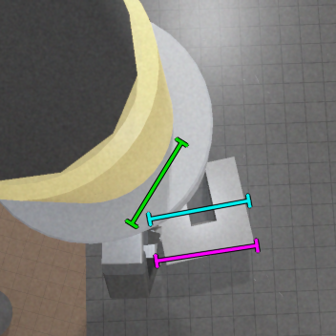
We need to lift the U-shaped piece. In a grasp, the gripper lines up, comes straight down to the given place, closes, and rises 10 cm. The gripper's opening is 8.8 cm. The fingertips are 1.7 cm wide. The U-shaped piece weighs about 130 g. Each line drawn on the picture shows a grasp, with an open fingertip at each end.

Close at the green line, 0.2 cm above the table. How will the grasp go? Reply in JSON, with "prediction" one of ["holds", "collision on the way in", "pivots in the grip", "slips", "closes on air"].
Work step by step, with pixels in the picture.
Open fingertips: (131, 223) and (181, 142)
Way in: clear.
The fingers overlap it by 3.1 cm from their tips.
They meet a corner or a slope.
That's too steep for friction to hold.
Answer: {"prediction": "slips"}
